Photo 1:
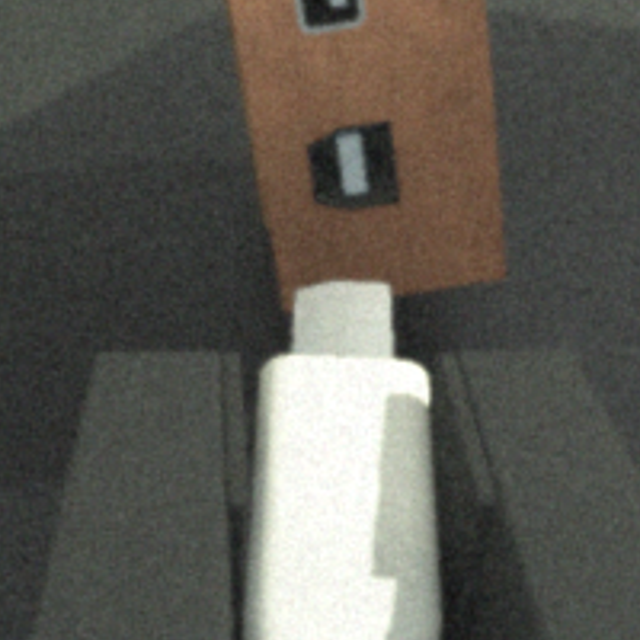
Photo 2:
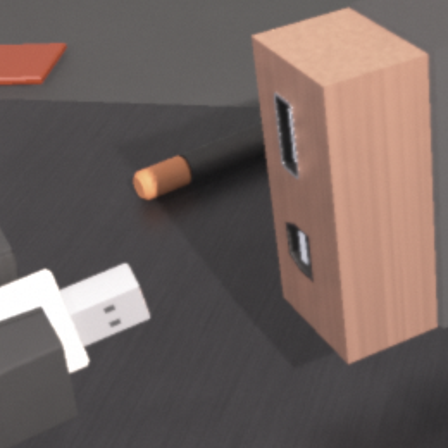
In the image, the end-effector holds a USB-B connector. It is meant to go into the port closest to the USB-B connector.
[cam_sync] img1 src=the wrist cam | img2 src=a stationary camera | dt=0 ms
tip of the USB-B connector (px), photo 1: (339, 317)
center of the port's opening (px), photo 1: (353, 168)
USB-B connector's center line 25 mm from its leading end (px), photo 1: (337, 566)
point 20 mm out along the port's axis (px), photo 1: (378, 269)
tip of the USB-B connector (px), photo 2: (138, 287)
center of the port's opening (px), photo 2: (299, 248)
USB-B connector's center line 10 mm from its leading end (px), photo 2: (81, 311)
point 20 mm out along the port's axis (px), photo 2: (193, 288)
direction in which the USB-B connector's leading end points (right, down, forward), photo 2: [0.90, -0.39, 0.20]
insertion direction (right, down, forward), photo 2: [0.87, -0.33, 0.37]
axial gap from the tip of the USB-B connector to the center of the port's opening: 28.0 mm
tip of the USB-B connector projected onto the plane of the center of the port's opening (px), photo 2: (287, 233)
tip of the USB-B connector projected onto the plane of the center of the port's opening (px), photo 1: (311, 166)
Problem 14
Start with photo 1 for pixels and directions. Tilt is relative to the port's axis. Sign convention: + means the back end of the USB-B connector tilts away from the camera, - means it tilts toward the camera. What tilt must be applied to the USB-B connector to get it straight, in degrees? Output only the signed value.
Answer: -8
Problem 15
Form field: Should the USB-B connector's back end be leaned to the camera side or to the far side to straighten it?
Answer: The back end should be leaned 8° to the camera side.
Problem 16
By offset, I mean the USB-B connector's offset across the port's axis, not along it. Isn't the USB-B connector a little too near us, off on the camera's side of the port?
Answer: Yes
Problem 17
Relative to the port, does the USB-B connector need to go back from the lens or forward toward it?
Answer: Back from the lens, 1.2 mm.
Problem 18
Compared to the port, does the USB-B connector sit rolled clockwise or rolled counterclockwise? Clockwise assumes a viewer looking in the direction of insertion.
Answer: clockwise
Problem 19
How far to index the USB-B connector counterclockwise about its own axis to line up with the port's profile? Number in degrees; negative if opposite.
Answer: 10
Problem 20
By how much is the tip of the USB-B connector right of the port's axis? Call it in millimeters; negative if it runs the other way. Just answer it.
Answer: -4.1
